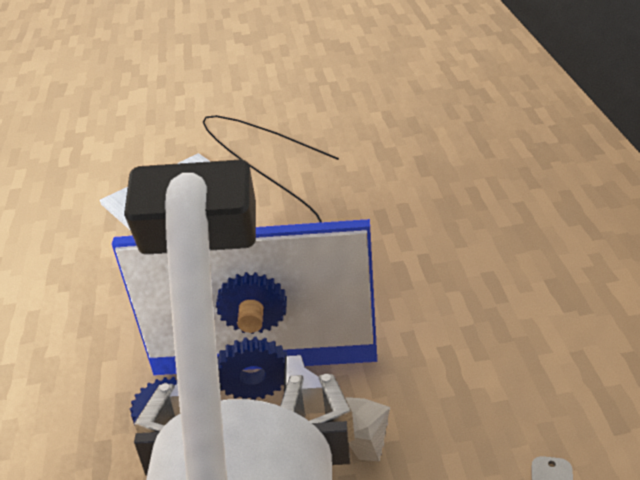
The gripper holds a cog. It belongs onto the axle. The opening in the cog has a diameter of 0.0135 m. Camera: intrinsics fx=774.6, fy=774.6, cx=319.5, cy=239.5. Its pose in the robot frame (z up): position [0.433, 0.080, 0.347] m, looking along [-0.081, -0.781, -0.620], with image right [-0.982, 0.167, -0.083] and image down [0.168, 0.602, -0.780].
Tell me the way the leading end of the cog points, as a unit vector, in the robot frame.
[-0.04, -1.00, 0.00]
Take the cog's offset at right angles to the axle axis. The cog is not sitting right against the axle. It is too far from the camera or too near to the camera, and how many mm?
Too far from the camera, by 7 mm.
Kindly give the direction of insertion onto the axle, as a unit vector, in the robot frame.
[-0.16, -0.99, 0.00]
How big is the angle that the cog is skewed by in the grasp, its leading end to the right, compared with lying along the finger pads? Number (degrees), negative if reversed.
-7
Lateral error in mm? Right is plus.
3 mm
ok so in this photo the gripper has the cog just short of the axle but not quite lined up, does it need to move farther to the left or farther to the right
farther to the left
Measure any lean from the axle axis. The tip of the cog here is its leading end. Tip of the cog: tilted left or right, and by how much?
Left by 7°
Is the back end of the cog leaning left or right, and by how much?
Right, 7°
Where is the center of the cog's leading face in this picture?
(251, 363)
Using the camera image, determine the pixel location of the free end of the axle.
(249, 324)
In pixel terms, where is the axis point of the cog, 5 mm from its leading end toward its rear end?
(252, 370)
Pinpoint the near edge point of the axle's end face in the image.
(250, 315)
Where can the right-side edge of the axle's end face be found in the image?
(261, 325)
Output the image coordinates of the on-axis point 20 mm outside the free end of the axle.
(247, 351)
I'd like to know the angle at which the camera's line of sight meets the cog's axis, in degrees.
47°
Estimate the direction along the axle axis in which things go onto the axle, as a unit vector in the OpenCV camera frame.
[-0.01, -0.62, 0.78]
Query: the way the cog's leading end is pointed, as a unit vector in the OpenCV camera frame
[-0.13, -0.61, 0.78]
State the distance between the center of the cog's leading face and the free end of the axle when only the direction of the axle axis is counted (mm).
21 mm
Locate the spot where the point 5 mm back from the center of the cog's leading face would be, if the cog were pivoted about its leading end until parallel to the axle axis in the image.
(251, 370)
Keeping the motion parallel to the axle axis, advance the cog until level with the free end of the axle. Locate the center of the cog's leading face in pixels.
(254, 333)
